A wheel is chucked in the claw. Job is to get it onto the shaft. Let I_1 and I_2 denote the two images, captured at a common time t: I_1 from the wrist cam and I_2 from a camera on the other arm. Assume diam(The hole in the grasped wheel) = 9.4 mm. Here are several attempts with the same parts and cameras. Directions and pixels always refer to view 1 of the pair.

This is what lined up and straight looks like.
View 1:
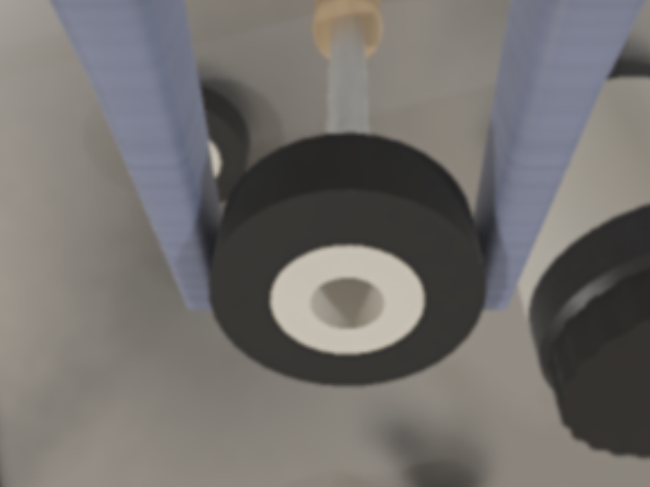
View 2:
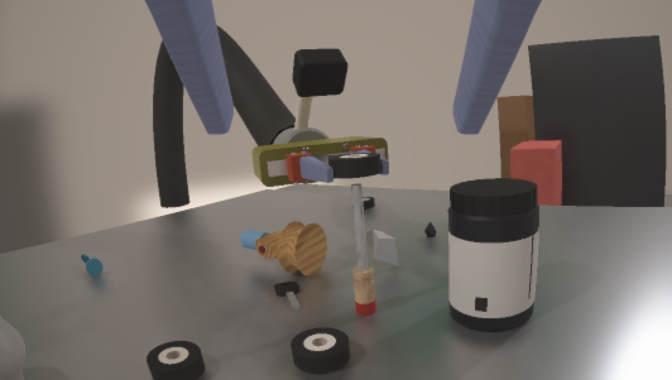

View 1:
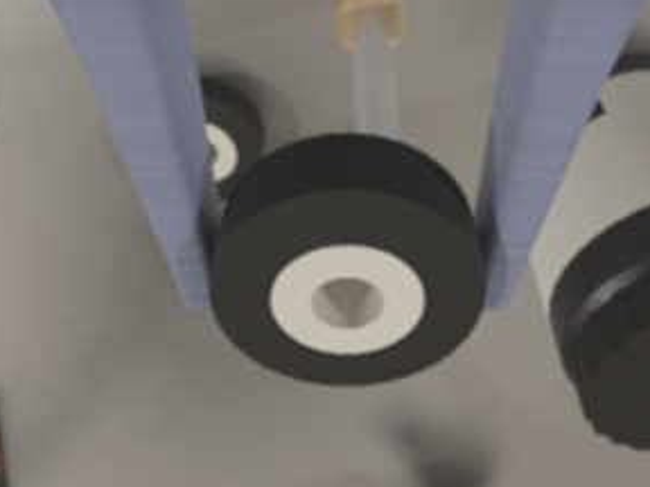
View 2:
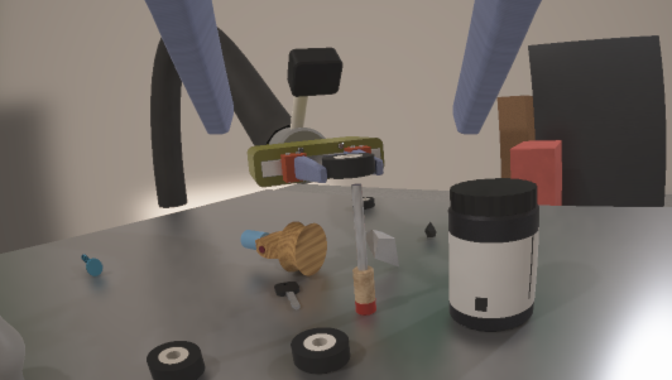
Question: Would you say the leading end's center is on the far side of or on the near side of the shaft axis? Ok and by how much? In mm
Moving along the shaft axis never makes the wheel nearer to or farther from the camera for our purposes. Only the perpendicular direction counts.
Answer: 1.3 mm to the far side
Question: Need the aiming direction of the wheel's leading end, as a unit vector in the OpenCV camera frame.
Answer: [0.00, -0.75, 0.66]

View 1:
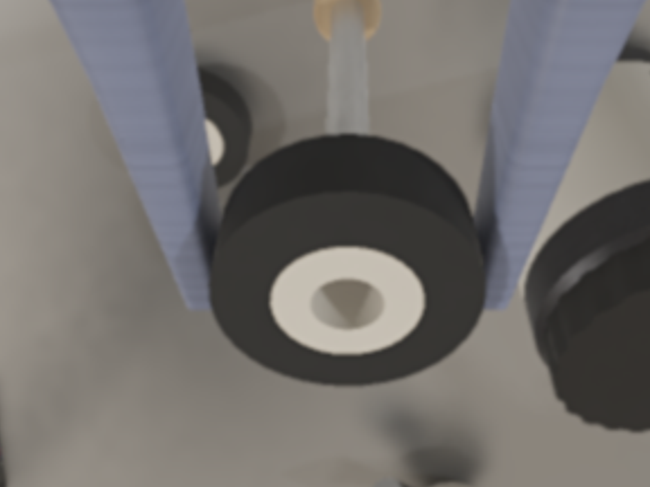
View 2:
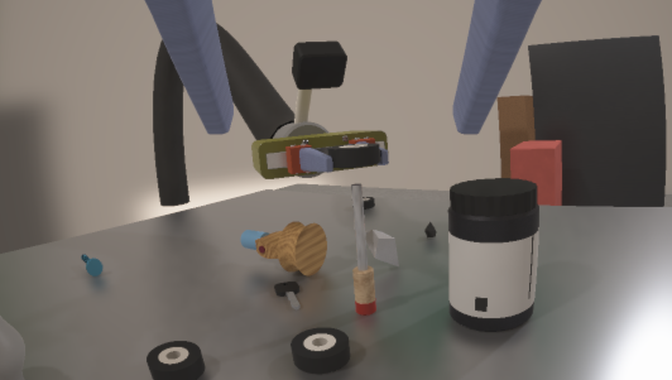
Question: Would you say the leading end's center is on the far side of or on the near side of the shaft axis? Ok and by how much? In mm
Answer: 0.4 mm to the far side
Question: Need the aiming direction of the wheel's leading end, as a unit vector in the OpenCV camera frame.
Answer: [0.00, -0.75, 0.66]

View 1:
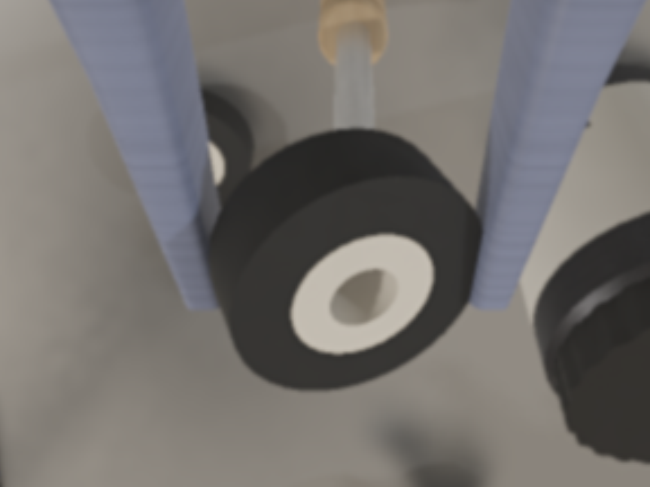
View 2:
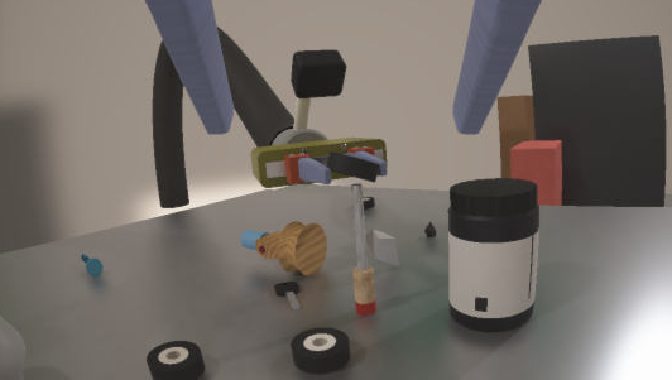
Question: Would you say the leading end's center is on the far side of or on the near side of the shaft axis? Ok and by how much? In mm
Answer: 0.8 mm to the near side
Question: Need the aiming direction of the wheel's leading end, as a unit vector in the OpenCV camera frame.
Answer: [-0.37, -0.68, 0.64]

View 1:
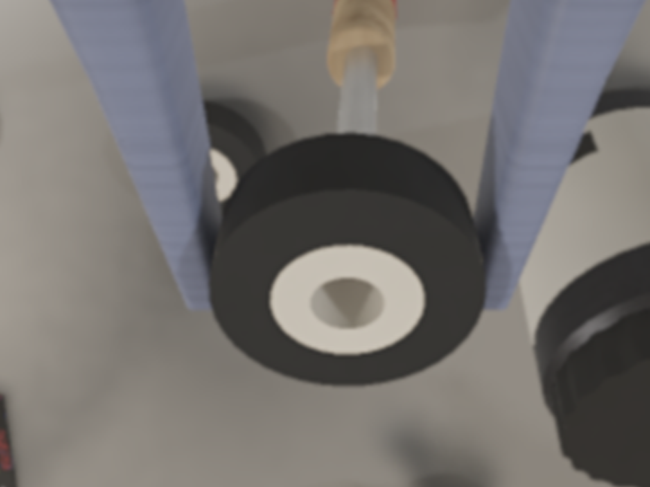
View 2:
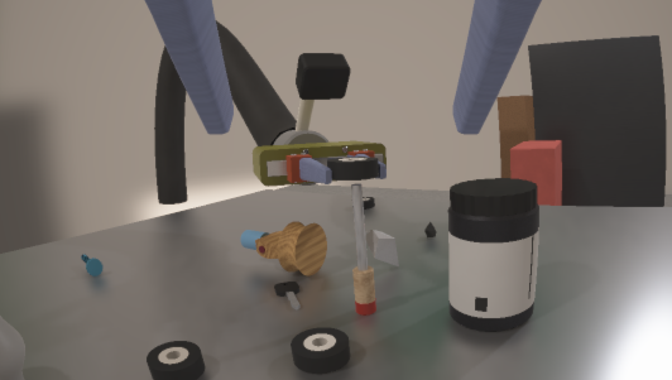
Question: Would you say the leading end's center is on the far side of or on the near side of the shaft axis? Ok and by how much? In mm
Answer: 5.3 mm to the near side
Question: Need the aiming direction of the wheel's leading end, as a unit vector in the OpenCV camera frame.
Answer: [0.00, -0.75, 0.66]
